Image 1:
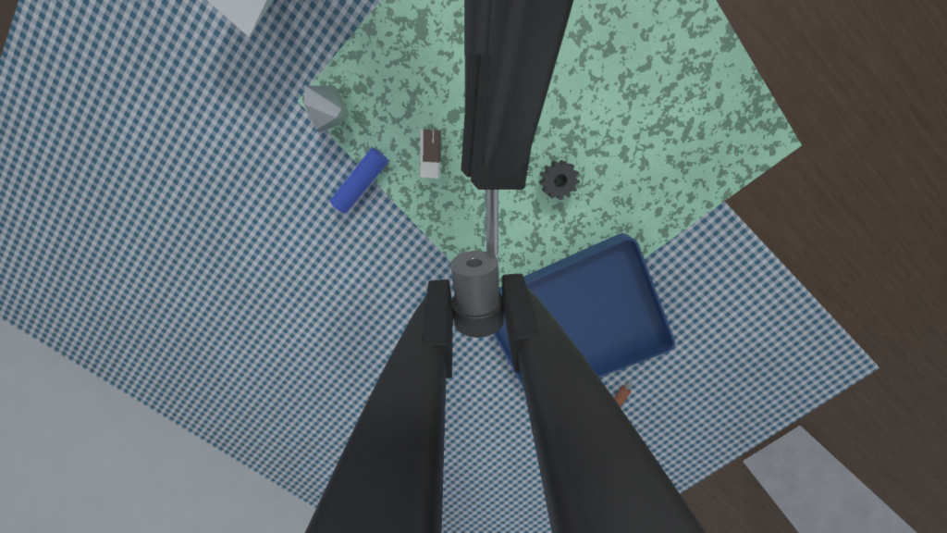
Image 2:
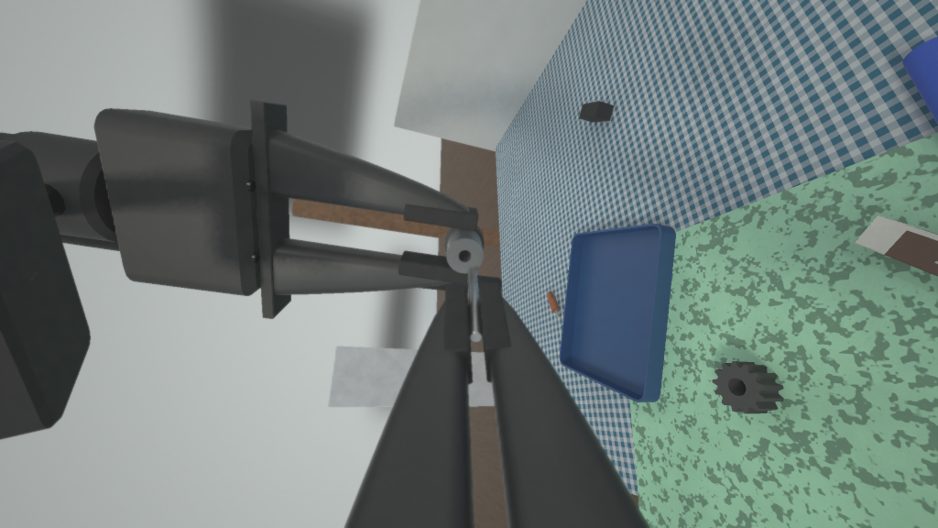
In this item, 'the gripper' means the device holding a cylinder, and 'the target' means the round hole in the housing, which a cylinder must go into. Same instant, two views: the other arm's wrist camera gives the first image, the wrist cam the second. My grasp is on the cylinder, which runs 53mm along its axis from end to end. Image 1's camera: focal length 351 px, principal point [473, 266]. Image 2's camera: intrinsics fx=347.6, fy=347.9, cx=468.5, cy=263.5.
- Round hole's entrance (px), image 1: [474, 262]
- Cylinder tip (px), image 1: [492, 254]
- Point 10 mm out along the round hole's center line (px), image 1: [472, 238]
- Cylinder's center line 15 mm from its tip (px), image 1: [492, 217]
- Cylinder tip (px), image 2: [472, 271]
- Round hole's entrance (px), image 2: [465, 256]
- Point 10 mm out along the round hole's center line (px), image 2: [465, 264]
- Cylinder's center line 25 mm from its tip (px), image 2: [473, 296]
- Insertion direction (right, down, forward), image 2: [-0.02, -0.36, 0.93]
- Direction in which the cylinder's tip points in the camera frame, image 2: [-0.02, -0.40, 0.92]
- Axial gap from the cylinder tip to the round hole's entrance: 0.2 mm
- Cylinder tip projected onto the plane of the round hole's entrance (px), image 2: [472, 271]
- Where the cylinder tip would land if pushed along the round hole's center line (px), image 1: [492, 254]
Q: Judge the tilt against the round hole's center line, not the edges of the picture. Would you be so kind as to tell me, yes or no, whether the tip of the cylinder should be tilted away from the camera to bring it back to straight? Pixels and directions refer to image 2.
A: Yes
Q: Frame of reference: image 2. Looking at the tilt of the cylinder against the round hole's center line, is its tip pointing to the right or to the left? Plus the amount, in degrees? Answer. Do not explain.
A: Right, 1 degree
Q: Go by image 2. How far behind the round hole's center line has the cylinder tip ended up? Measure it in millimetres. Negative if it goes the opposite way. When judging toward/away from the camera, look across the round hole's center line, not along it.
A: 7.9
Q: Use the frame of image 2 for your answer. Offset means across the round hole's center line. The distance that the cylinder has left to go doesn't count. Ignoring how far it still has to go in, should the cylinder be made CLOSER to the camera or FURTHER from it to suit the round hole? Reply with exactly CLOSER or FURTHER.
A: CLOSER
